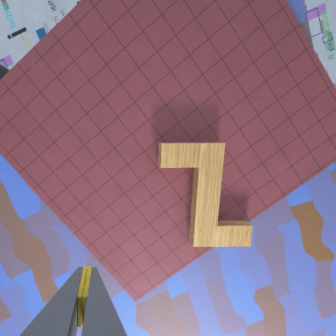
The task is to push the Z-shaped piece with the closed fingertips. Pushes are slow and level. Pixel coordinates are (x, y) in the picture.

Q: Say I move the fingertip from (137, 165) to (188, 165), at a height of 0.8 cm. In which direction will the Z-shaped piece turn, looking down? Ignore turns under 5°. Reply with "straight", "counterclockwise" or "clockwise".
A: clockwise

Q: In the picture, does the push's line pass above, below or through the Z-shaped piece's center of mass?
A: Above it

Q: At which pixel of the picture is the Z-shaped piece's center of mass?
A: (205, 195)

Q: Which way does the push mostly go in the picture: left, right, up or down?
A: right
